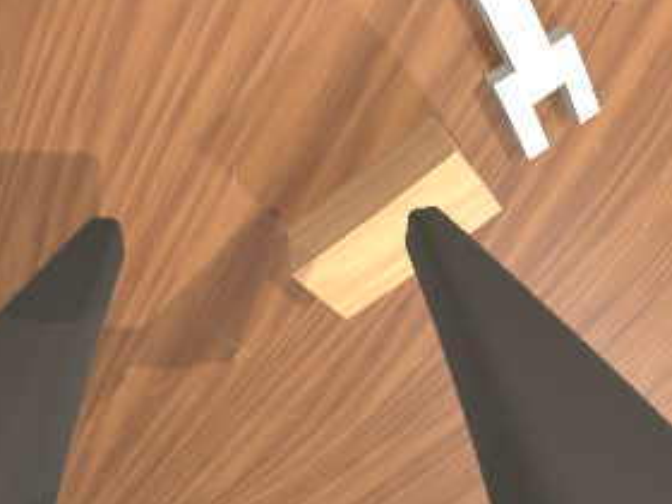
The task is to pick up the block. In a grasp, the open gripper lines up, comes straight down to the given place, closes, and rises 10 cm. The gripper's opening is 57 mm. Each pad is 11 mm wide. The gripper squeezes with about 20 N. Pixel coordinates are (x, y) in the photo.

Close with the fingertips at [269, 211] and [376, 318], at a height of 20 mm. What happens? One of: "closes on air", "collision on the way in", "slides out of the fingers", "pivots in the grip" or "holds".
holds
